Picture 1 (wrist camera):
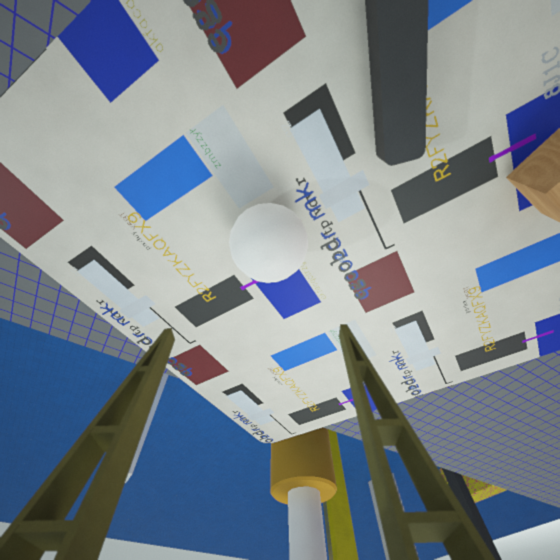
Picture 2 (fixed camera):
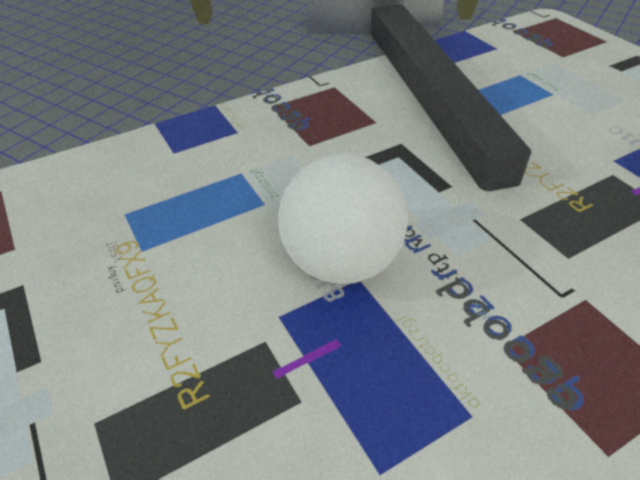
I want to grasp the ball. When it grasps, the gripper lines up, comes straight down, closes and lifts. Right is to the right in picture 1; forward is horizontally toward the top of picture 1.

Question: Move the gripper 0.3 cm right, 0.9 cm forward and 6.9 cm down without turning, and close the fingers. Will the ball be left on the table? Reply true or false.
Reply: false

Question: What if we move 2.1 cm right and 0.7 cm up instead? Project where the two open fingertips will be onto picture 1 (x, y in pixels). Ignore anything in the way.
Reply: (224, 346) and (398, 342)

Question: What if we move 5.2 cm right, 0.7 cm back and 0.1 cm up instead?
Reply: (305, 345) and (465, 341)

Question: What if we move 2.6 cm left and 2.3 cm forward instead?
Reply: (85, 286) and (272, 282)

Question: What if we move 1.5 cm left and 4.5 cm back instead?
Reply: (161, 402) and (297, 398)
